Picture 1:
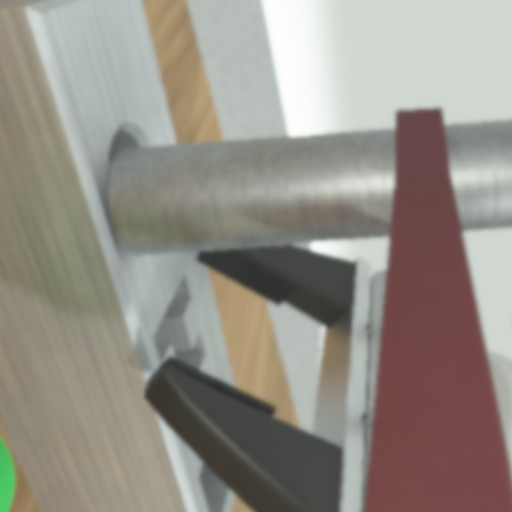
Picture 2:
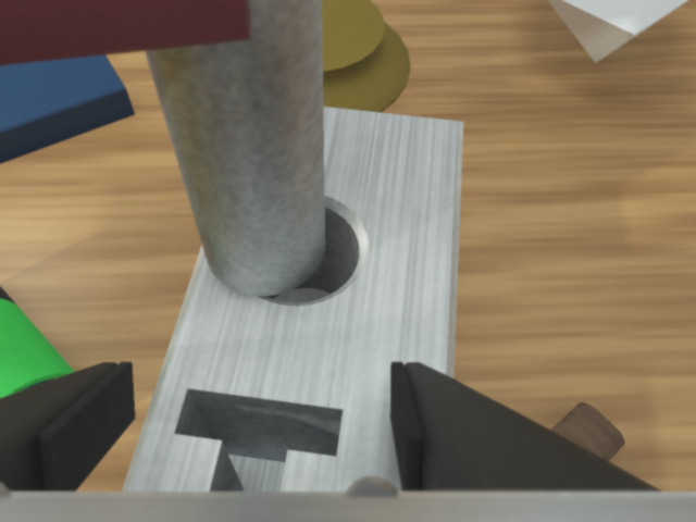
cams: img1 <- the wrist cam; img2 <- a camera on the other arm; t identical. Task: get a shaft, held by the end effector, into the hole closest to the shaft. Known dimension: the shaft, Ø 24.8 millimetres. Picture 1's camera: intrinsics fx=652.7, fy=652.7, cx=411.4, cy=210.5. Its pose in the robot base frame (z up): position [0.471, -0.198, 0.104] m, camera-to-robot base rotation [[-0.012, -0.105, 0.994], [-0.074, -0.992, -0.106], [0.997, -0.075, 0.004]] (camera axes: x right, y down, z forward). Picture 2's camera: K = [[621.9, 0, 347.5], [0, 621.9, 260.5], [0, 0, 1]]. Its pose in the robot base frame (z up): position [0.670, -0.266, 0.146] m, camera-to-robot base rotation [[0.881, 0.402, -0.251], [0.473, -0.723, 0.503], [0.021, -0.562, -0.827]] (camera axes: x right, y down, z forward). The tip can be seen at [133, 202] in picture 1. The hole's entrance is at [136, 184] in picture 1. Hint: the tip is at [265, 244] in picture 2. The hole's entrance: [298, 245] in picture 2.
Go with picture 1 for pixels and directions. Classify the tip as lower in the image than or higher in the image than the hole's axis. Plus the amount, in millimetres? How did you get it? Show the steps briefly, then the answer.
Tip at [133, 202], hole at [136, 184]
Gap along the axis ≈ 1.1 mm
Pushed straight in, it lands at [128, 202]
Its miss has a component of 17.8 px down in the image
Scale that way ≈ 4.28 px/mm
Offset = 17.8 / 4.28 = 4.2 mm
Answer: 4.2 mm lower

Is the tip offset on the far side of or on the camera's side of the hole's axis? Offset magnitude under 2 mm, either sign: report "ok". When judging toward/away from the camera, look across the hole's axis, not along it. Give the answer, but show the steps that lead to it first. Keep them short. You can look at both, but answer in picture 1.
Picture 1: tip at [133, 202], hole at [136, 184]
Picture 2: tip at [265, 244], hole at [298, 245]
Let g be the gap along the axis, d the offset away from picture 1's camera, and s the offset downward in picture 1
s ≈ 4.2 mm
In picture 1 it looks -1.0 mm out along the axis: 0.92 g + 0.38 d - 0.01 s = -1.0
In picture 2 it looks -6.7 mm across the axis (right is positive): 0.8 d - 0.6 s = -6.7
Solving: g = 1.1 mm, d = -5.2 mm
Answer: camera's side
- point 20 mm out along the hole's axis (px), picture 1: [220, 177]
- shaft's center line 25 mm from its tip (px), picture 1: [242, 193]
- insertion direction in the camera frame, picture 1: [-1.00, 0.07, 0.00]
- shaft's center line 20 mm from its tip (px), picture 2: [255, 180]
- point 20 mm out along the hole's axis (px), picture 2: [293, 181]
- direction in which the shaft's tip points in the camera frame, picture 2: [-0.02, 0.56, 0.83]
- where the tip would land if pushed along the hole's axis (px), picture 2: [266, 247]
